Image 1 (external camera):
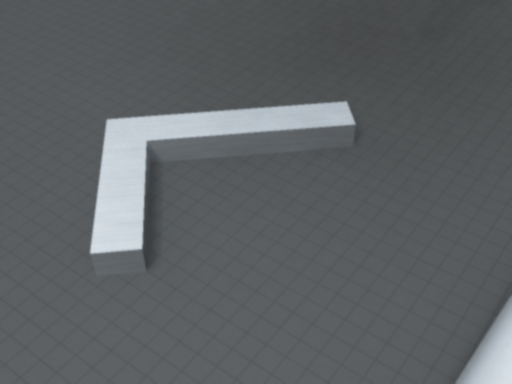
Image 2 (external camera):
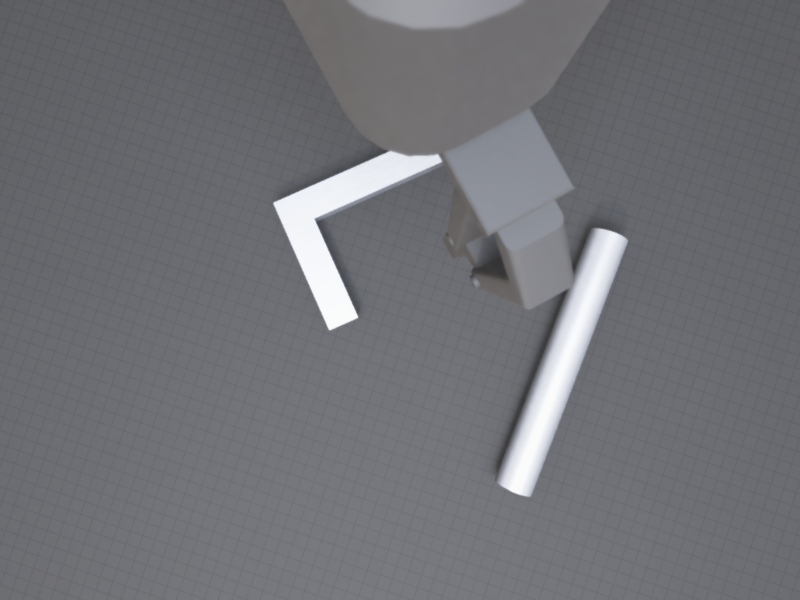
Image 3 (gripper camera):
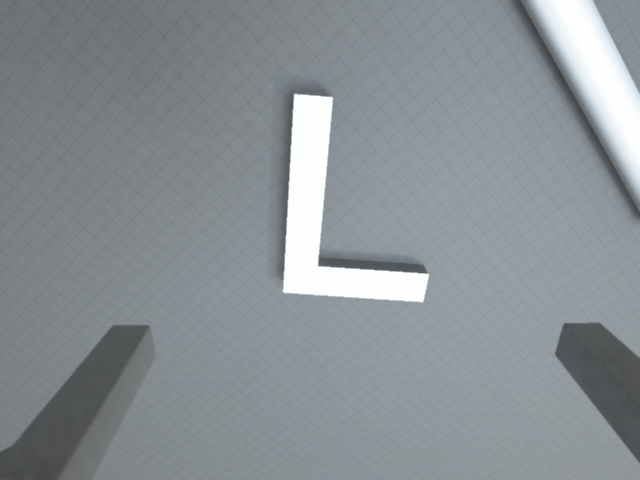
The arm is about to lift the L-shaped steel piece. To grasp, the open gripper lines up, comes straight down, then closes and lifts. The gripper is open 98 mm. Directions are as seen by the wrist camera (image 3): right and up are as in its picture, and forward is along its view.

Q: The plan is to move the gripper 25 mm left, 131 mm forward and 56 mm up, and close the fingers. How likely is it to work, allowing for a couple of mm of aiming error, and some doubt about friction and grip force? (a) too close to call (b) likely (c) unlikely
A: b
